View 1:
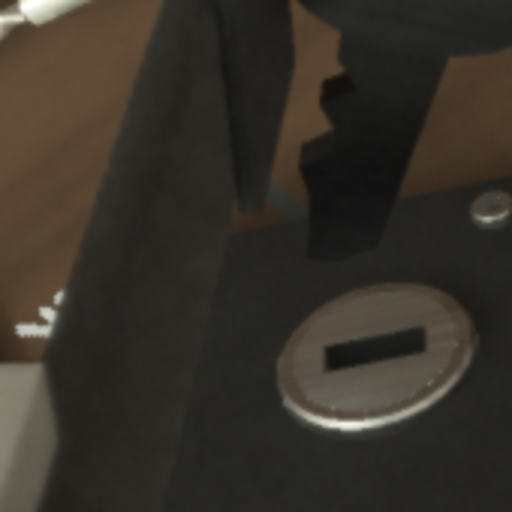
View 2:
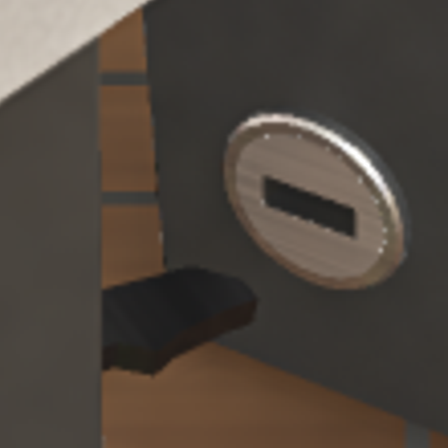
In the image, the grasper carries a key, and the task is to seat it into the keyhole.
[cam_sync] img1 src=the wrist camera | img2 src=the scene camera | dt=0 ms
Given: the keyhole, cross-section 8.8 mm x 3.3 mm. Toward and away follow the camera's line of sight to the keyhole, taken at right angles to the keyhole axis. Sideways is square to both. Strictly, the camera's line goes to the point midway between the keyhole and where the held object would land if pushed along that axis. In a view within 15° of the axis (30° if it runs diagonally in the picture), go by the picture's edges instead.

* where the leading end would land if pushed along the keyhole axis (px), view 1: [356, 351]
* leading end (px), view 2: [247, 301]
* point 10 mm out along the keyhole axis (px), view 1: [346, 261]
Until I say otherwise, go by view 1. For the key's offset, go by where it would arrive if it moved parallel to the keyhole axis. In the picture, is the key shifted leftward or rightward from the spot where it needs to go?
It's shifted leftward.
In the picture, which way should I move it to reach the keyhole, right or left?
right
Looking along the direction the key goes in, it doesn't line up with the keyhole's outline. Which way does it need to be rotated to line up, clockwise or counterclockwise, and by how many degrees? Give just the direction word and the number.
counterclockwise 6
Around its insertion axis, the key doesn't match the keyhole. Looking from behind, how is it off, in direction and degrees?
Clockwise by 6°
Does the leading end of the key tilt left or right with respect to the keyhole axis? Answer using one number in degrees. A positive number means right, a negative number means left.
-23
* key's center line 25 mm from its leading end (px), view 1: [394, 39]
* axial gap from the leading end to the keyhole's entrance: 12 mm
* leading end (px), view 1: [321, 248]
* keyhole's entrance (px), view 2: [309, 206]
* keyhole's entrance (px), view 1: [374, 349]
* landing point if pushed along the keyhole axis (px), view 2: [326, 214]
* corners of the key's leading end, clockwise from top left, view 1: [308, 233], [337, 239], [334, 263], [305, 257]
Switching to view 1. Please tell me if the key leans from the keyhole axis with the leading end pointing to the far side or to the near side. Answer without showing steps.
far side
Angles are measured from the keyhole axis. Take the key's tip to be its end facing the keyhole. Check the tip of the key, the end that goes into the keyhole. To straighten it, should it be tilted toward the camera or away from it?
Toward the camera
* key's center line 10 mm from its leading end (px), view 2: [137, 330]
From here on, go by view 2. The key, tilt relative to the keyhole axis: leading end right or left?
right
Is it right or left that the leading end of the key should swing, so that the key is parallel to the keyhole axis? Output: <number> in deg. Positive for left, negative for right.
29
